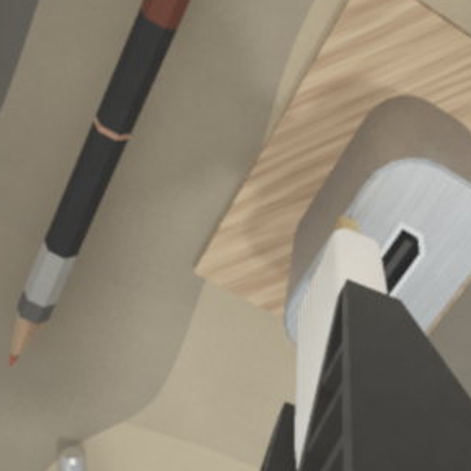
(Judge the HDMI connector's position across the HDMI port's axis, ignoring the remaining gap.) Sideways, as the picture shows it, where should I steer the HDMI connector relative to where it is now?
Further right

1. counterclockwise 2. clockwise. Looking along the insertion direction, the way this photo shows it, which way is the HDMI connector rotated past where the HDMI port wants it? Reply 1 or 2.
1

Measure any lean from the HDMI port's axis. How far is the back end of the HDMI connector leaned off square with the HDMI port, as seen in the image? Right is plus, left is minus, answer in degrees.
3°

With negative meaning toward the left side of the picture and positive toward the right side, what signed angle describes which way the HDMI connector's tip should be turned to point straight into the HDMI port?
+3°

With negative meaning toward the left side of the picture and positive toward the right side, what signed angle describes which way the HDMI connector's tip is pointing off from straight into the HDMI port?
-3°

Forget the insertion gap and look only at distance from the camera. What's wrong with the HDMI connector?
Too close to the camera.

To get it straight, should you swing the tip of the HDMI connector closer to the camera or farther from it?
closer

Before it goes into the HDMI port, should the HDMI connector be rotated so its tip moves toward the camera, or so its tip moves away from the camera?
It should be rotated so its tip moves toward the camera.
